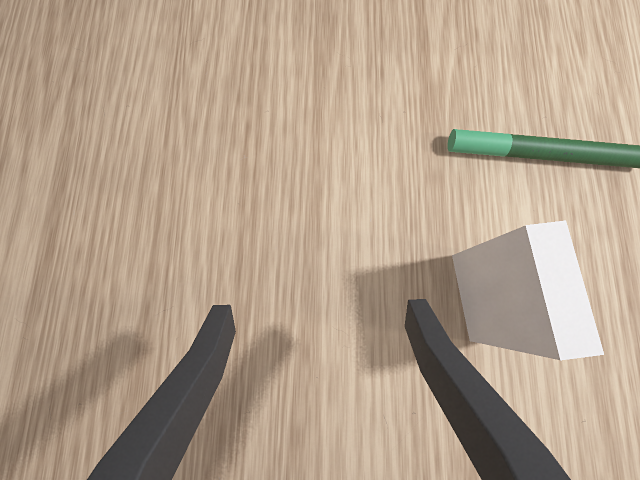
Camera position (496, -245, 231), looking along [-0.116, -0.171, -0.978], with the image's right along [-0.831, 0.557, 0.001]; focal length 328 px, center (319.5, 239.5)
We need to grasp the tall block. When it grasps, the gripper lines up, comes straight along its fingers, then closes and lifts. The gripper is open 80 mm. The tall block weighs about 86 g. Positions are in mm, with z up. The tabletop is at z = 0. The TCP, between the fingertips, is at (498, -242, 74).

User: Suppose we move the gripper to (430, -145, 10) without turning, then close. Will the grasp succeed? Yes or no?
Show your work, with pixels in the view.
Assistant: Open fingertips: (432, 385) and (558, 381)
Their height above the table: 10 mm
Way in: clear.
Between the pads: nothing. They close 24 mm to the side of it.
Answer: No
